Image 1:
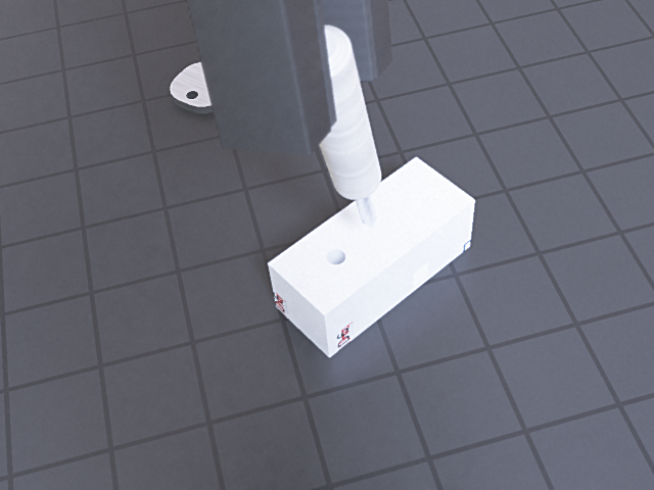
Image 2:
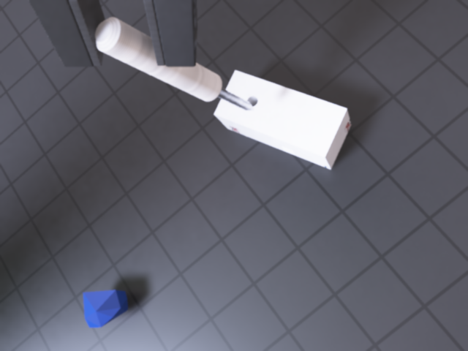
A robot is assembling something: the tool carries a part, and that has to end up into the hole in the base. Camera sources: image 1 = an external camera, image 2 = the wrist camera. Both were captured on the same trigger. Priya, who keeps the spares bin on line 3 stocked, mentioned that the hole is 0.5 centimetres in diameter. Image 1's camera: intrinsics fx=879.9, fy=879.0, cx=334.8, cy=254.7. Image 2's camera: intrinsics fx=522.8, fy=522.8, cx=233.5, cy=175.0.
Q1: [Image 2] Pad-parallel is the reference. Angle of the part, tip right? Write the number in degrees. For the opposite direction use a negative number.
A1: 35
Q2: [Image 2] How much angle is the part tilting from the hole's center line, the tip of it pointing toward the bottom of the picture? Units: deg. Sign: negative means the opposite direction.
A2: -1
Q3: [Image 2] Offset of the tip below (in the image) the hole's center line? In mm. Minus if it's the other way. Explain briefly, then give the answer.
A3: Tip at (254, 110), hole at (252, 101)
Gap along the axis ≈ 11.0 mm
Pushed straight in, it lands at (260, 119)
Its miss has a component of 18.8 px toward the bottom of the picture
Scale that way ≈ 2.23 px/mm
Offset = 18.8 / 2.23 = 8.4 mm
=> 8.4
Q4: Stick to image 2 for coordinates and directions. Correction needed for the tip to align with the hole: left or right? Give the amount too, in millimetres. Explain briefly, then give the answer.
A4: Tip at (254, 110), hole at (252, 101)
Gap along the axis ≈ 11.0 mm
Pushed straight in, it lands at (260, 119)
Its miss has a component of 8.4 px right
Scale that way ≈ 2.31 px/mm
Offset = 8.4 / 2.31 = 3.6 mm
=> 3.6 mm left
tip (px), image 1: (371, 227)
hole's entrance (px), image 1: (336, 257)
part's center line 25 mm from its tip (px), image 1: (359, 184)
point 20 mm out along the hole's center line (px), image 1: (331, 205)
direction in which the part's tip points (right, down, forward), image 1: [0.15, 0.34, 0.93]
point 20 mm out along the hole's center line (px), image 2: (238, 82)
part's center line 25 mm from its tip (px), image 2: (216, 90)
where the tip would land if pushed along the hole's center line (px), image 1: (372, 255)
